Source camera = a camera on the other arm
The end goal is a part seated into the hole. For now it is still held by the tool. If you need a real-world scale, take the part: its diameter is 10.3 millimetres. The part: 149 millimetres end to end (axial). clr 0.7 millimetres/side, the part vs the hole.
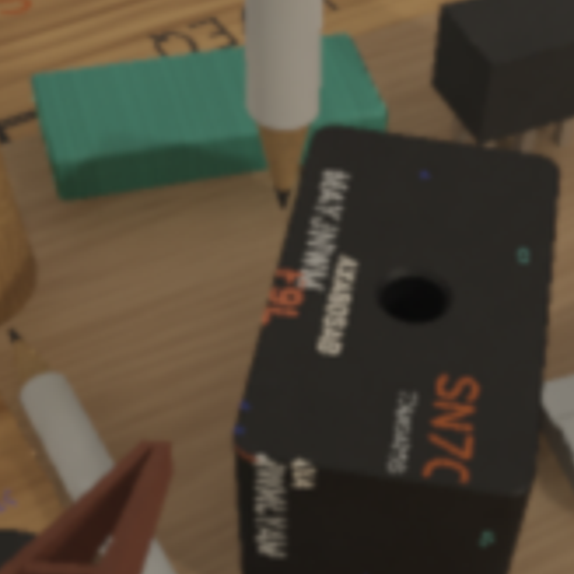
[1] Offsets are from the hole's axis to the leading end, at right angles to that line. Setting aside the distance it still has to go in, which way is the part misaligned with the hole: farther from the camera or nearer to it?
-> Nearer
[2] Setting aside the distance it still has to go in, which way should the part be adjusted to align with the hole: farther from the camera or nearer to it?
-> Farther
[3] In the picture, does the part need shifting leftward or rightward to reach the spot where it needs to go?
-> It needs shifting rightward.
